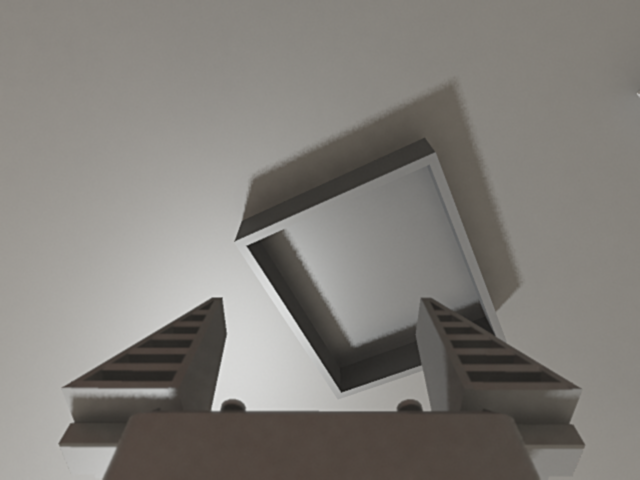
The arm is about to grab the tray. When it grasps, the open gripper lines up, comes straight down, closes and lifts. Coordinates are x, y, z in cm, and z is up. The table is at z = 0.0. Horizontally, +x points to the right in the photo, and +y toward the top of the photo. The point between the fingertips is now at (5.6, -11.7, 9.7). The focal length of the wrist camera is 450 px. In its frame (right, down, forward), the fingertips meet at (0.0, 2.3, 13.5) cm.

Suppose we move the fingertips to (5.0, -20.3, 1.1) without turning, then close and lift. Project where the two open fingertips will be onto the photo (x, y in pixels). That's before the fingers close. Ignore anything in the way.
(259, 343) and (362, 343)

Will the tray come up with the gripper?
Yes.
